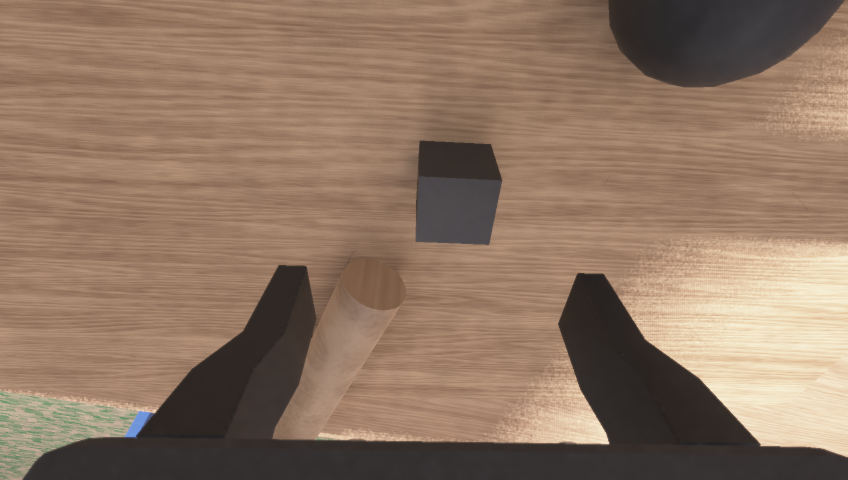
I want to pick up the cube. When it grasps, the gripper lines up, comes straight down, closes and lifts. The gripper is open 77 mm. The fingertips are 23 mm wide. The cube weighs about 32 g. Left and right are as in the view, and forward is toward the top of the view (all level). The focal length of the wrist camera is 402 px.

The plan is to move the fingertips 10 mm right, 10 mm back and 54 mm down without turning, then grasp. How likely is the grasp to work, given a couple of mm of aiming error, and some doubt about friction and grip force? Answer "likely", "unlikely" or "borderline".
borderline

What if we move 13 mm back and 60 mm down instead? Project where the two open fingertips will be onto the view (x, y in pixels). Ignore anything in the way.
(346, 214) and (522, 220)

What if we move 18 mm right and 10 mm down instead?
(374, 271) and (613, 278)

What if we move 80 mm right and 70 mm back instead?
(538, 413) and (723, 416)
